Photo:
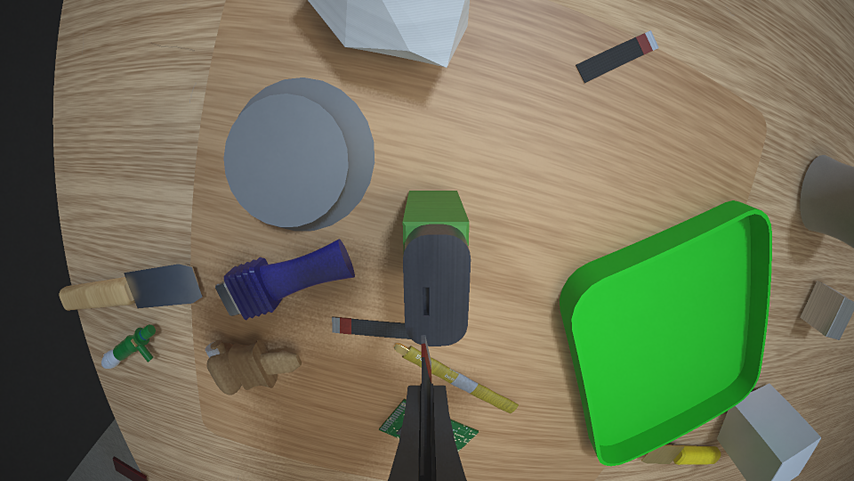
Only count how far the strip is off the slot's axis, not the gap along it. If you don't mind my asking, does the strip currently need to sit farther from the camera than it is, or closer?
closer
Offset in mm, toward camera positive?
-4.8 mm
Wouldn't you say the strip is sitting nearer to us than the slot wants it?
No
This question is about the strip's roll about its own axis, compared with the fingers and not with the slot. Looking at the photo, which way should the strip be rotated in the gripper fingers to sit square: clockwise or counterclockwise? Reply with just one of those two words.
clockwise
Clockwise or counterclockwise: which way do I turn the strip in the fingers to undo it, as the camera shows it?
clockwise
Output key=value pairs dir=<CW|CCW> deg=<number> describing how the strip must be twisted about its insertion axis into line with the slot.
dir=CW deg=10
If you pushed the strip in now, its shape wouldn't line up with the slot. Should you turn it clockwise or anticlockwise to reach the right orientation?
Turn it clockwise.
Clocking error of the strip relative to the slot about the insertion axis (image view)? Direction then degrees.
CCW 10 deg
